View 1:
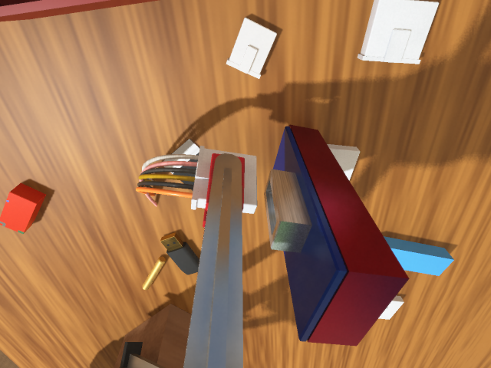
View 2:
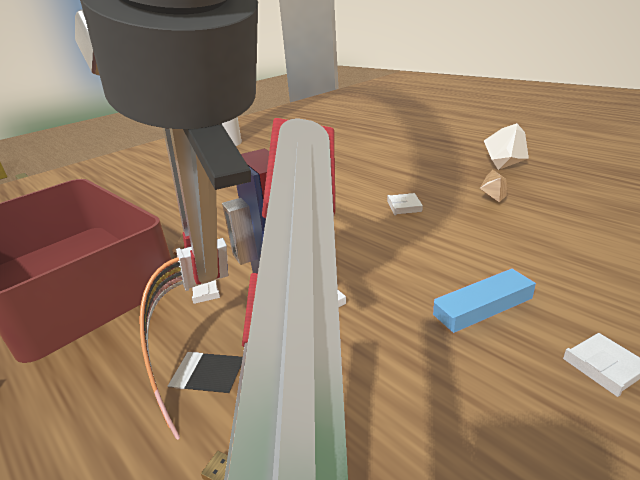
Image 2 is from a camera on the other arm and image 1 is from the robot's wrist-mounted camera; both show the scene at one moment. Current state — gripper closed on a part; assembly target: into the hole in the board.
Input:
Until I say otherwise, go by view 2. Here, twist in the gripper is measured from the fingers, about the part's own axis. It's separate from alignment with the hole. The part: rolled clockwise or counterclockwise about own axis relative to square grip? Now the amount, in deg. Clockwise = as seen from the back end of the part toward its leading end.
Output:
Counterclockwise, 1°

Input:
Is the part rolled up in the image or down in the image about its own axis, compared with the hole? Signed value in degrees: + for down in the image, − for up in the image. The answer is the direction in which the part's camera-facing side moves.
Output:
19

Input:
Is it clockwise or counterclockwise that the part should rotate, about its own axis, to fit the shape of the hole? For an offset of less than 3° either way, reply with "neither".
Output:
Counterclockwise

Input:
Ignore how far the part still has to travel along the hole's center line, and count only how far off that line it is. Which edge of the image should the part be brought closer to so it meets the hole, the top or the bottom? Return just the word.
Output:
top

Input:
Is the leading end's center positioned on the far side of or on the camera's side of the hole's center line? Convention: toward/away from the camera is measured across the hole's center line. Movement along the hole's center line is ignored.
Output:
Far side
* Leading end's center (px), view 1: [255, 183]
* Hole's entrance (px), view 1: [270, 205]
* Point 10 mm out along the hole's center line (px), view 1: [246, 201]
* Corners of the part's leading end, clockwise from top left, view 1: [256, 155], [257, 206], [253, 214], [253, 164]
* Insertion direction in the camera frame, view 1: [0.98, 0.15, 0.13]
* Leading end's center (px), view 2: [225, 257]
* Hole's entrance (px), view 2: [231, 234]
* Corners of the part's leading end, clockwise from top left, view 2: [222, 237], [226, 245], [228, 276], [224, 268]
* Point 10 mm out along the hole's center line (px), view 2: [214, 239]
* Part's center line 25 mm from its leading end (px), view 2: [183, 270]
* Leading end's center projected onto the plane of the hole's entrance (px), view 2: [235, 254]
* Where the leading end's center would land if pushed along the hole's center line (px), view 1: [267, 185]

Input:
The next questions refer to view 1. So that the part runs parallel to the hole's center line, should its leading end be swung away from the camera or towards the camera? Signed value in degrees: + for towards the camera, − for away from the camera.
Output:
2

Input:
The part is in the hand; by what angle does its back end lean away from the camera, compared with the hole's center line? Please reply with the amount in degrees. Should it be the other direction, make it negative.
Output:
-2
